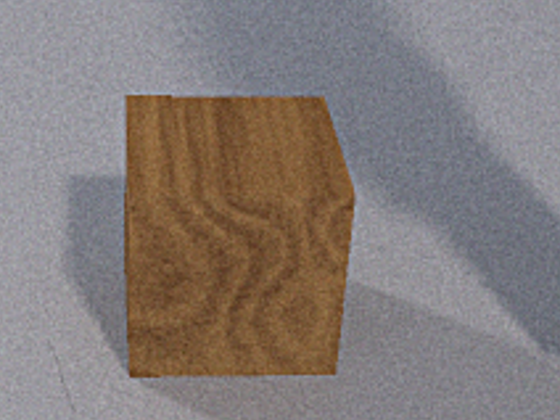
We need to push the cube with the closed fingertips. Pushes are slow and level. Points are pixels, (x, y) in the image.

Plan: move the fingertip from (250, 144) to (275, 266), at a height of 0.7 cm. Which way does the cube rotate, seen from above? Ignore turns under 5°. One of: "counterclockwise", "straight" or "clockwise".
clockwise

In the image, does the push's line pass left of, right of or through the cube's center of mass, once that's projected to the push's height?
Right of it

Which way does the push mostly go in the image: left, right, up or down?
down
